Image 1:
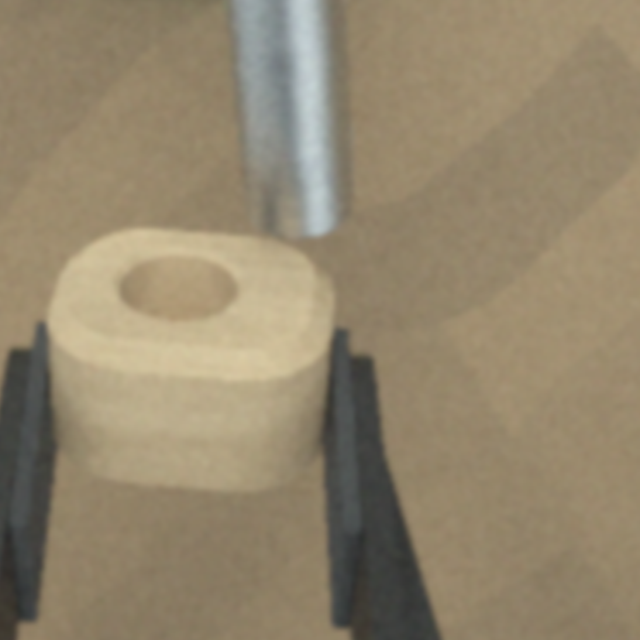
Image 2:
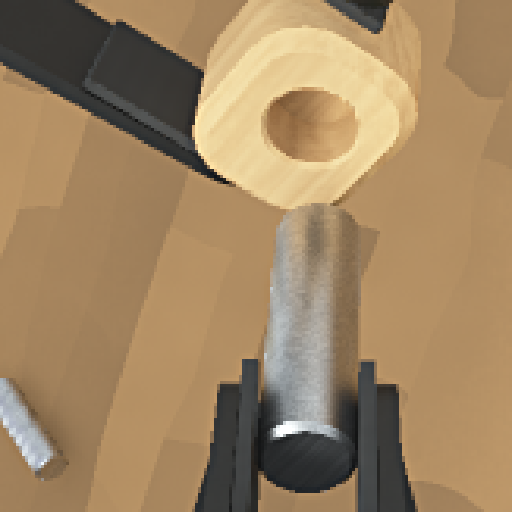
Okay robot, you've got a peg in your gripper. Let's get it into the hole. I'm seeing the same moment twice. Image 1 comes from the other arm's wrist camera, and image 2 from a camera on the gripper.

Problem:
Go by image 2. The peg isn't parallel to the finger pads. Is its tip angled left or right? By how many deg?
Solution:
right, 1°

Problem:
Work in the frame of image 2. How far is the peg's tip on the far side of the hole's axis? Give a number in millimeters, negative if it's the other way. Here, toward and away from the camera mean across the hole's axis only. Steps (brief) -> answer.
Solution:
Image 2: tip at (318, 235), hole at (311, 129)
Image 1: tip at (300, 212), hole at (179, 282)
Let g be the gap along the axis, d the offset away from image 2's camera, and s the offset to the right in image 2
s ≈ 2.6 mm
In image 2 it looks 13.3 mm out along the axis: 0.62 g + 0.78 d - 0.01 s = 13.3
In image 1 it looks 12.2 mm across the axis (right is positive): 0.91 d - 0.41 s = 12.2
Solving: g = 3.2 mm, d = 14.6 mm
So: 14.6

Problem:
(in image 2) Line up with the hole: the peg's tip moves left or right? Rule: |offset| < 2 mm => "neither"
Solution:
left

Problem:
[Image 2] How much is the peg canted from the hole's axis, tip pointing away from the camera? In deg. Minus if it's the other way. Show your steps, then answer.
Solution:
If it were straight, the peg would be seen about 43° from end-on
It's seen about 36° from end-on
Its rear end leans 43 - 36 = 7° closer to the camera, so its tip points farther from the camera
So: 7

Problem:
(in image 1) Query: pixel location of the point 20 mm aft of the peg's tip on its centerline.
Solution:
(287, 33)

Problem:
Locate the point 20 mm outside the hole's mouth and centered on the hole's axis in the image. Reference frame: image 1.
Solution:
(182, 101)

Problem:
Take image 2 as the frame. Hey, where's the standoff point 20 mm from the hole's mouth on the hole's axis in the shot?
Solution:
(296, 238)

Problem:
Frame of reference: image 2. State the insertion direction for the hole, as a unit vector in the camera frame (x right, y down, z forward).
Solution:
[0.07, -0.75, 0.66]

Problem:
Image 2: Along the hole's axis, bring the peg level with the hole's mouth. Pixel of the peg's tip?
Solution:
(320, 218)

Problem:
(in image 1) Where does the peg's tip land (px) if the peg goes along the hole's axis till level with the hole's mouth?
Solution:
(298, 238)
